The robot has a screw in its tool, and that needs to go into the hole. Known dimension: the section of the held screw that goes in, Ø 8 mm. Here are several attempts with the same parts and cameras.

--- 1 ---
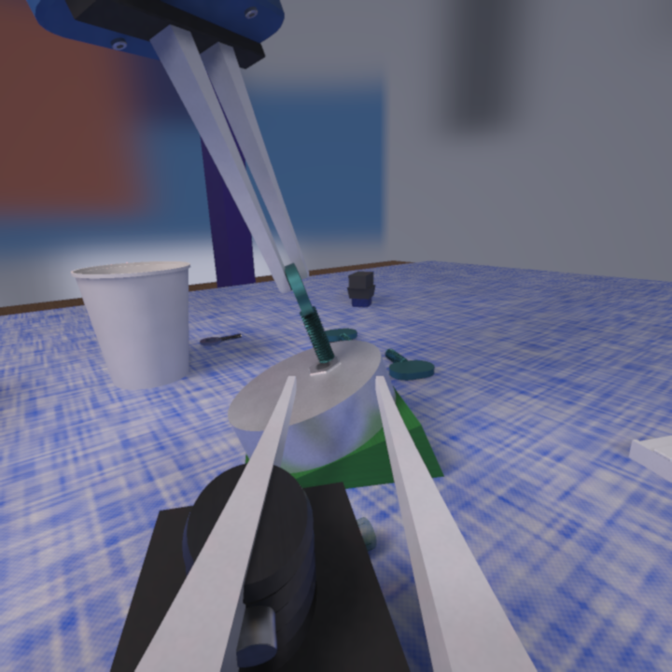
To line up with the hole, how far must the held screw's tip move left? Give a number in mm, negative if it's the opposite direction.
2.4
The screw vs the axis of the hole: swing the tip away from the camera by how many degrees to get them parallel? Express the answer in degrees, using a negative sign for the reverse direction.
0
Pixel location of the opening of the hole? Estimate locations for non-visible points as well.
x=323, y=364
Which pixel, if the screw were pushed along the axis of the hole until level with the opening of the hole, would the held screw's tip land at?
x=328, y=362
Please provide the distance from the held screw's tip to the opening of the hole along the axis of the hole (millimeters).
1.6 mm

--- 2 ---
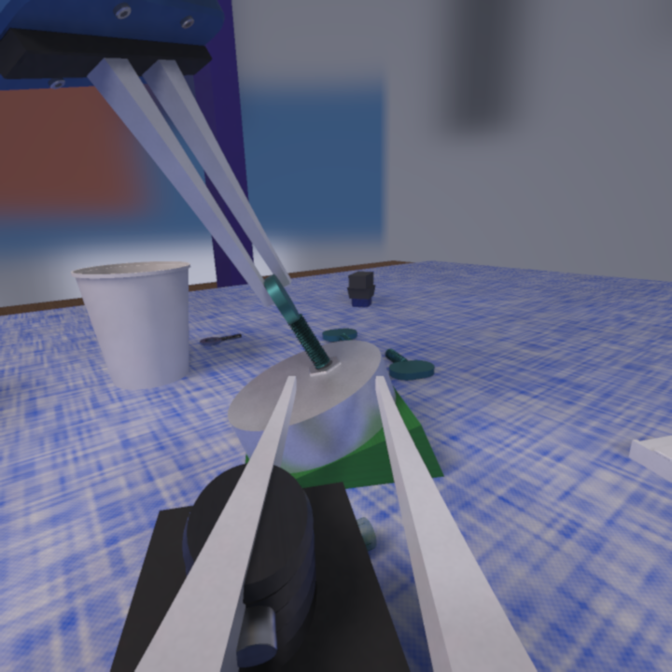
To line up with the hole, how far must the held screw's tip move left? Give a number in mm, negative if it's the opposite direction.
-0.1
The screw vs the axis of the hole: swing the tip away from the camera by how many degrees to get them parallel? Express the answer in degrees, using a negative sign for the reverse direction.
2
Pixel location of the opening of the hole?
x=323, y=364
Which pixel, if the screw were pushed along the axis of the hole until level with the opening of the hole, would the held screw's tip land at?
x=323, y=364
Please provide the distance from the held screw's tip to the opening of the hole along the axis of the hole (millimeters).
0.7 mm

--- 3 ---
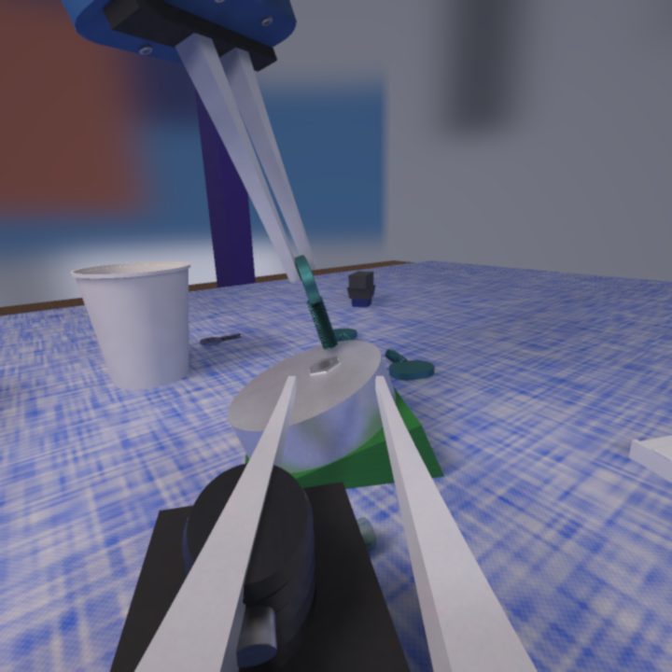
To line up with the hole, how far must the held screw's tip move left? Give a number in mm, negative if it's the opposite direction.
6.3
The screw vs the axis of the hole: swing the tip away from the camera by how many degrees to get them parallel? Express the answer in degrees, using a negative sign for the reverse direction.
-1
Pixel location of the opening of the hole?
x=323, y=364
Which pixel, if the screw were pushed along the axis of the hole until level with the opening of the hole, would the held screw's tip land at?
x=332, y=349
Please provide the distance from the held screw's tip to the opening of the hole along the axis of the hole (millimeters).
2.0 mm

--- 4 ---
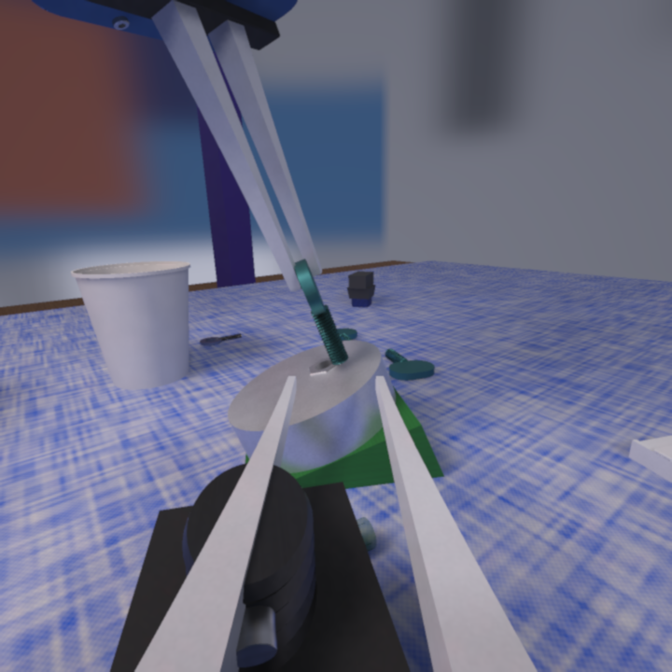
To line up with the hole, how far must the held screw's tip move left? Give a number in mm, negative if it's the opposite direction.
7.5
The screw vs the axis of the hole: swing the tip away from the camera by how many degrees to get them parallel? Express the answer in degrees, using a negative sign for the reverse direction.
0
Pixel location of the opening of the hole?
x=323, y=364
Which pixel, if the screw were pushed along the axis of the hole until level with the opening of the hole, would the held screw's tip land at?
x=342, y=365
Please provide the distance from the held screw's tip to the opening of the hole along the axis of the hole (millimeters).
2.6 mm

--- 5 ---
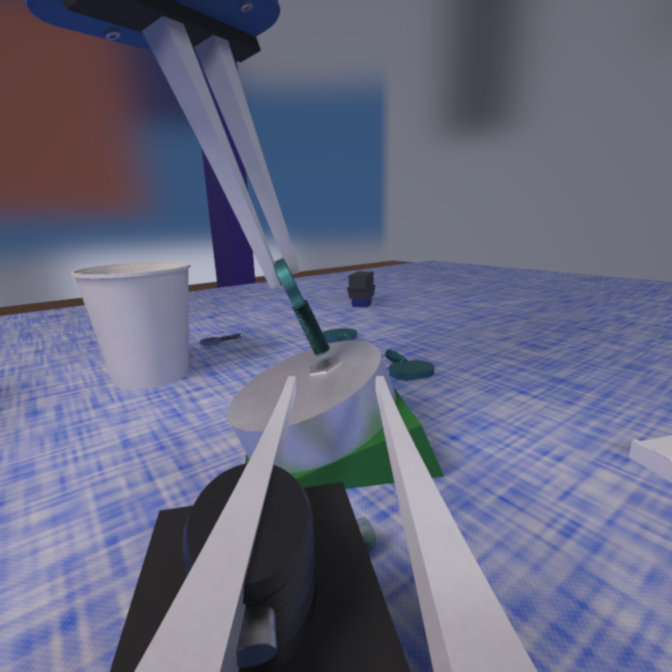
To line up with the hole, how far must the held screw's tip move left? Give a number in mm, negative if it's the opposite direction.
1.8
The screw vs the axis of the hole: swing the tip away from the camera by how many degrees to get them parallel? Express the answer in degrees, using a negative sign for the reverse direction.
1
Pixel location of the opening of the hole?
x=323, y=364
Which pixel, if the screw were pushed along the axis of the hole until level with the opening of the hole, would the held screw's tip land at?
x=326, y=361
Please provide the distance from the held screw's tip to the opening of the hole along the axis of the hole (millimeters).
5.0 mm

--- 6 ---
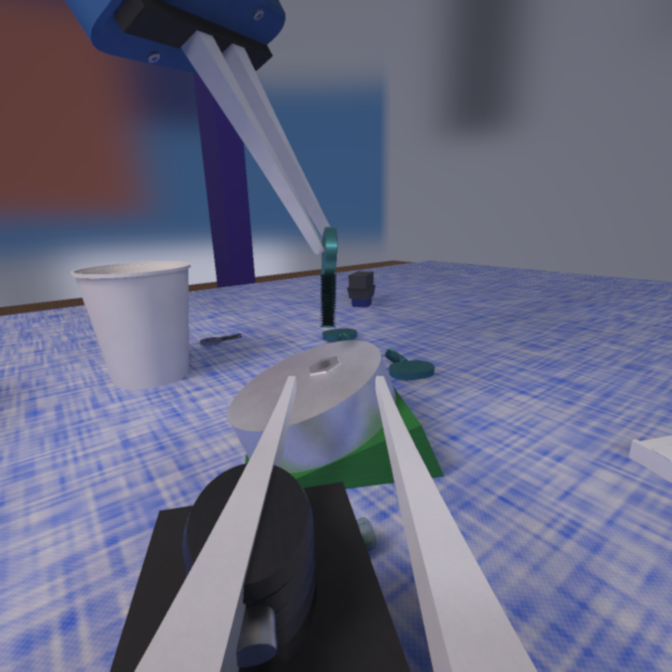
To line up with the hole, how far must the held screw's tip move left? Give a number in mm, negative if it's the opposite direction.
8.3
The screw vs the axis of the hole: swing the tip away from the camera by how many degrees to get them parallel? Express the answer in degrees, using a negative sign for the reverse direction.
17
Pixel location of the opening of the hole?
x=323, y=364
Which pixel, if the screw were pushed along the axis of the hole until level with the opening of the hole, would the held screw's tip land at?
x=337, y=351
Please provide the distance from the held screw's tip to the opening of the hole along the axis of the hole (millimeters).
12.7 mm

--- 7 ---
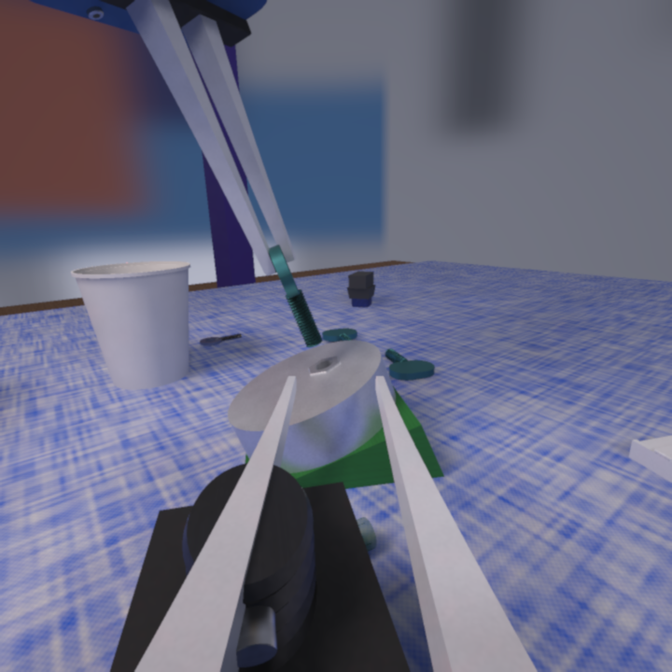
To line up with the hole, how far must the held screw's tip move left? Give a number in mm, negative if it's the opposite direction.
0.0
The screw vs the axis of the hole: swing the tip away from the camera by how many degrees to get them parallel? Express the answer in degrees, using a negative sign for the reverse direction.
0
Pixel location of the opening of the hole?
x=323, y=364
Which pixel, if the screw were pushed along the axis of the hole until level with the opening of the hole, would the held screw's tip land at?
x=323, y=364
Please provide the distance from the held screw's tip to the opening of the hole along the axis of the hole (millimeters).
11.0 mm

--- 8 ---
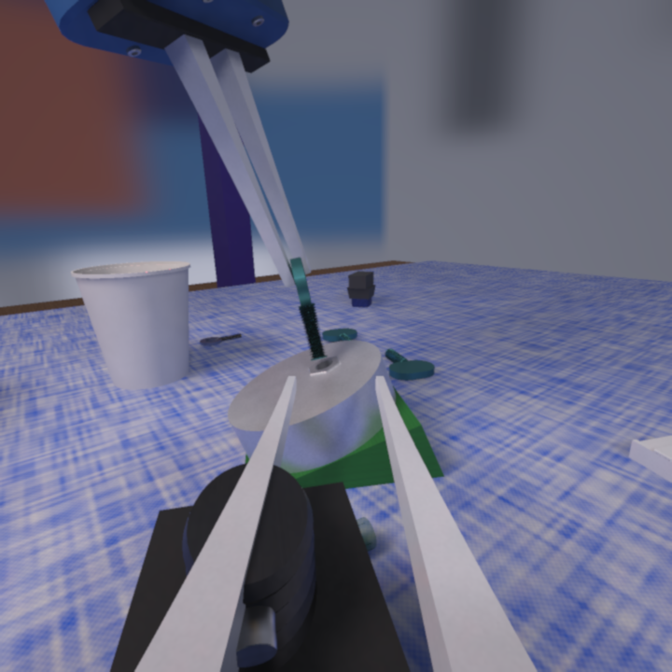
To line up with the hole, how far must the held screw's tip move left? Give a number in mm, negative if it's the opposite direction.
-0.9
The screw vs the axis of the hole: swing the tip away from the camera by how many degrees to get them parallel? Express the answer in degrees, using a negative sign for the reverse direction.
19
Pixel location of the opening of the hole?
x=323, y=364
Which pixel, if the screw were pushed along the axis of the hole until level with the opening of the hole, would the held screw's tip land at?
x=322, y=366
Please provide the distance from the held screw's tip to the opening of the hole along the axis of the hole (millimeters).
4.1 mm
